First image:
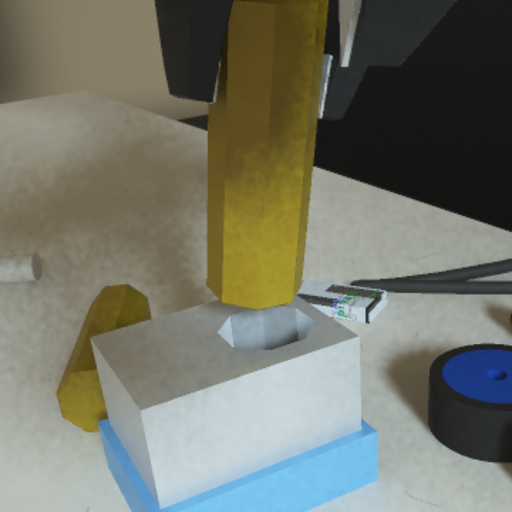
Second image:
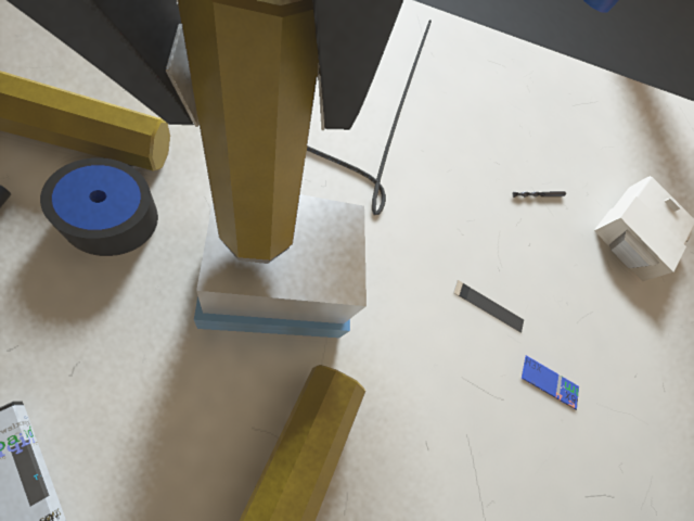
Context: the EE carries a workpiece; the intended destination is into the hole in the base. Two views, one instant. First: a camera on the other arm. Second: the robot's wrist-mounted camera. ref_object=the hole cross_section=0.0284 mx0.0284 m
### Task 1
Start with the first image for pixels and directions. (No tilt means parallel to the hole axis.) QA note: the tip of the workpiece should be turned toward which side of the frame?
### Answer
Right
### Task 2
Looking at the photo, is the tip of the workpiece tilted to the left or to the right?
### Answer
To the left.
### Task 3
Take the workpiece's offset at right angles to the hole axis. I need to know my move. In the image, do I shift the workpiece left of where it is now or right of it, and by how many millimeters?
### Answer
Right of it, 2.5 mm
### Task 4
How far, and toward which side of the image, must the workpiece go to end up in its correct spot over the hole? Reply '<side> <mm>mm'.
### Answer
right 2.5mm
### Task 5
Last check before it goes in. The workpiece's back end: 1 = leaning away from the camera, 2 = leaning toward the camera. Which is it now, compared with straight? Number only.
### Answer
2
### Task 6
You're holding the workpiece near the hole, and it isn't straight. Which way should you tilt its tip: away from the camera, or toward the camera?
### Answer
toward
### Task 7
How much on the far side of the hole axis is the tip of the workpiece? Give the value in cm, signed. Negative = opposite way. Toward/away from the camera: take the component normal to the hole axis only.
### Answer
0.48
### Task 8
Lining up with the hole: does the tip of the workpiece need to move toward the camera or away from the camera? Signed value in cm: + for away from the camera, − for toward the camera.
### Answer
-0.48
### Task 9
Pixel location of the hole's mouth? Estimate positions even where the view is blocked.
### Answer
[266, 326]
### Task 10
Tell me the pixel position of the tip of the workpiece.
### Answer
[254, 288]
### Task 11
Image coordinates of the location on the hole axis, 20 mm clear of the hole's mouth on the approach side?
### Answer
[260, 267]
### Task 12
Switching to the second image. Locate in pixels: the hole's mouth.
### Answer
[256, 231]
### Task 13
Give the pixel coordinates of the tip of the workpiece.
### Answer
[258, 230]
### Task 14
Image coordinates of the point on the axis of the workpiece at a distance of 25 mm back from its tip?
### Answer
[257, 186]
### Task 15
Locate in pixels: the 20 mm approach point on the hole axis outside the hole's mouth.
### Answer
[260, 207]
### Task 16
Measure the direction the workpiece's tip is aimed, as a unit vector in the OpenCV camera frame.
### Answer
[-0.21, 0.50, 0.84]
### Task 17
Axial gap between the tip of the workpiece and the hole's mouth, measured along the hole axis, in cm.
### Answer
1.12 cm
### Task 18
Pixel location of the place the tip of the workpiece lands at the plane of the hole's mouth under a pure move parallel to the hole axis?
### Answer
[256, 243]
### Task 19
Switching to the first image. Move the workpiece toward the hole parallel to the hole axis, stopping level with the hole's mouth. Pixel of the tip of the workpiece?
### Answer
[257, 320]
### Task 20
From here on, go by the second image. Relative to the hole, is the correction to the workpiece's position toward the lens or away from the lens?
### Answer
Away from the lens
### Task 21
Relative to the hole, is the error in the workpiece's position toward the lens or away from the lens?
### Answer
Toward the lens
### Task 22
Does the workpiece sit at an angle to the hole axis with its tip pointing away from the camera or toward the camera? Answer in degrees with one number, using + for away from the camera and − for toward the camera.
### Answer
-7.8
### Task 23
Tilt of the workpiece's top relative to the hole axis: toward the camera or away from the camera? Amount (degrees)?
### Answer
7.8 degrees away
